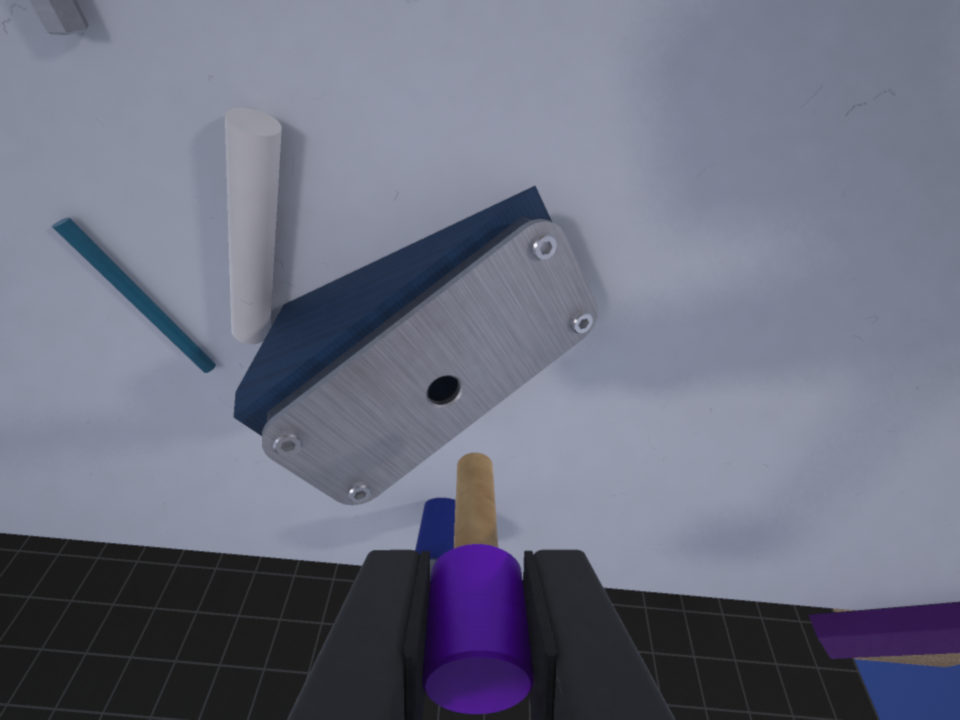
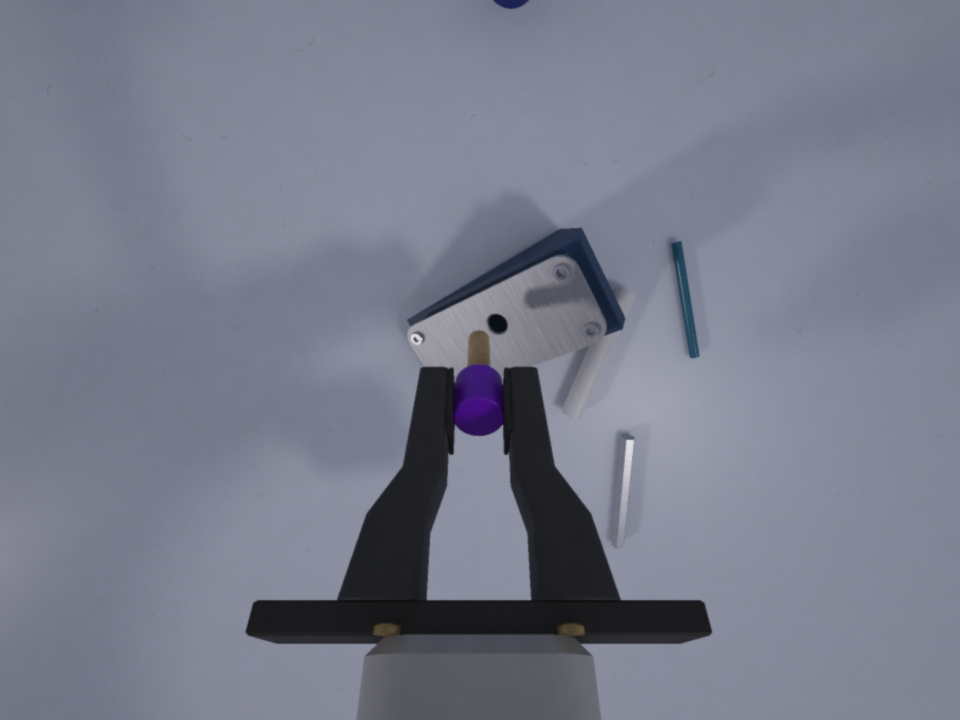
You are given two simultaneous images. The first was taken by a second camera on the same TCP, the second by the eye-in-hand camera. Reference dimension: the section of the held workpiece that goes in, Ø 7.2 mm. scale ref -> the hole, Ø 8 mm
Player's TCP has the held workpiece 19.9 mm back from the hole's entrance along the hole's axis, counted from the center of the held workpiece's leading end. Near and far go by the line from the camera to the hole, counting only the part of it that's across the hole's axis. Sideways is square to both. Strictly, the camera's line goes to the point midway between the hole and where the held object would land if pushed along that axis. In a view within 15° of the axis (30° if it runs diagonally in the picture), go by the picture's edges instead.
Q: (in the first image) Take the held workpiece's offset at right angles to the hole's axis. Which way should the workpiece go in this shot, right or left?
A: It should go right.
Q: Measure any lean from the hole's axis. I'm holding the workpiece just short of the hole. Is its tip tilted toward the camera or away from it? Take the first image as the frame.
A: Away from the camera.
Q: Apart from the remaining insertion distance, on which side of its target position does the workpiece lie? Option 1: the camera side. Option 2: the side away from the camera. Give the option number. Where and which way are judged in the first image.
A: 2
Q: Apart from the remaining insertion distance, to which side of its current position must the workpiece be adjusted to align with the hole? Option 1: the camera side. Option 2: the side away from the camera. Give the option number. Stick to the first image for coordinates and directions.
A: 1
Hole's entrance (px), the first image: (444, 391)
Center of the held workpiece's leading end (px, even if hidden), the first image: (474, 463)
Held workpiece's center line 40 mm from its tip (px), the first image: (478, 682)
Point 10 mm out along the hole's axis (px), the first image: (459, 417)
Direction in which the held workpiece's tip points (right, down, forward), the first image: [-0.02, -0.48, 0.88]
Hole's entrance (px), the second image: (496, 324)
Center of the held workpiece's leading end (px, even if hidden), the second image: (478, 337)
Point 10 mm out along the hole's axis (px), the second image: (487, 335)
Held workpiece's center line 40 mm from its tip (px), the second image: (478, 417)
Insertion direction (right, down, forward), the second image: [0.36, -0.48, 0.80]
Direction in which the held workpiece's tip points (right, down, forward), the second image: [0.00, -0.57, 0.82]
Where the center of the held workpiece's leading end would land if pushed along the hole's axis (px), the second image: (498, 314)
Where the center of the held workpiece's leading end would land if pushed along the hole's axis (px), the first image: (443, 406)
